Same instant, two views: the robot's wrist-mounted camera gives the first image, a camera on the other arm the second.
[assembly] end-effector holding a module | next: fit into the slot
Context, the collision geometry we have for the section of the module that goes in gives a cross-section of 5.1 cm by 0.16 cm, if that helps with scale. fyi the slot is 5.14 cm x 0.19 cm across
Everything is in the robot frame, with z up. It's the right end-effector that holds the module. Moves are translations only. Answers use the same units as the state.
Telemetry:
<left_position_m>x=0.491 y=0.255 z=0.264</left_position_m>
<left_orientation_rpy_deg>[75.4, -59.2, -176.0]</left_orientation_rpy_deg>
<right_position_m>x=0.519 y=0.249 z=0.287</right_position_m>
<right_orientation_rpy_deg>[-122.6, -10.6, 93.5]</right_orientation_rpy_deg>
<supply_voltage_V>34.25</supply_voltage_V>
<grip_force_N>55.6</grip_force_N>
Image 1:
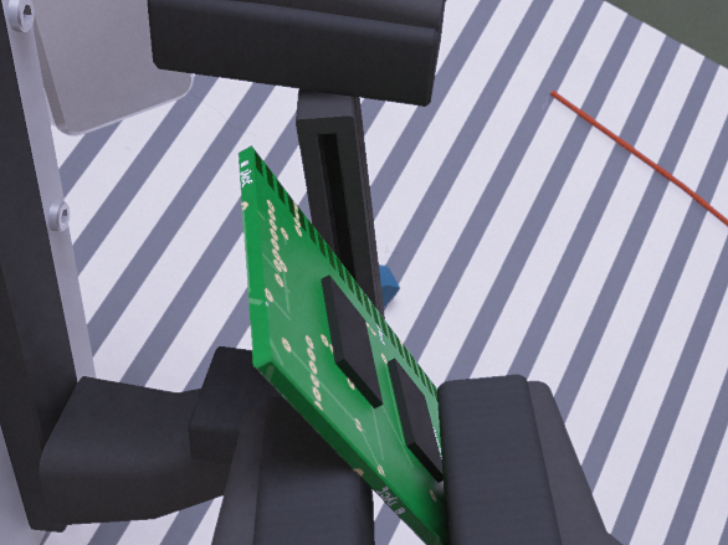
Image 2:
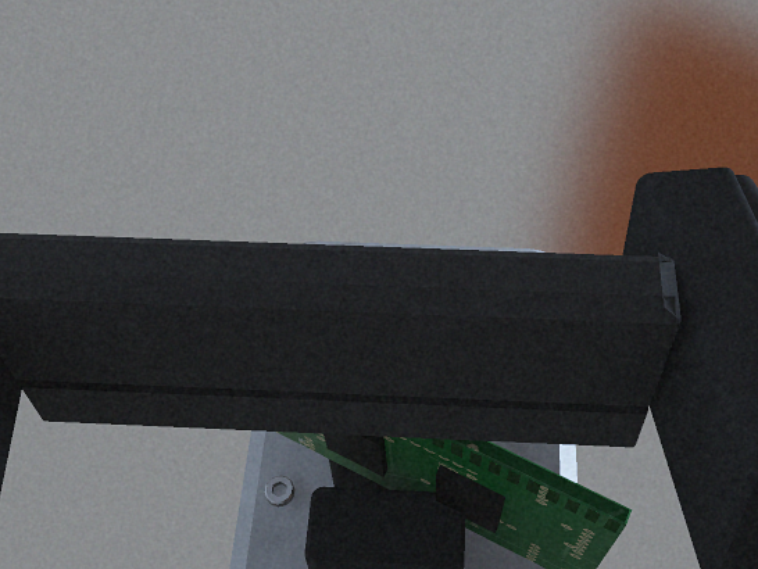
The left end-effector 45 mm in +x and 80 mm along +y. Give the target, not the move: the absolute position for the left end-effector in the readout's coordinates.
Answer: x=0.536 y=0.335 z=0.264

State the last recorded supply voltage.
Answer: 34.25 V
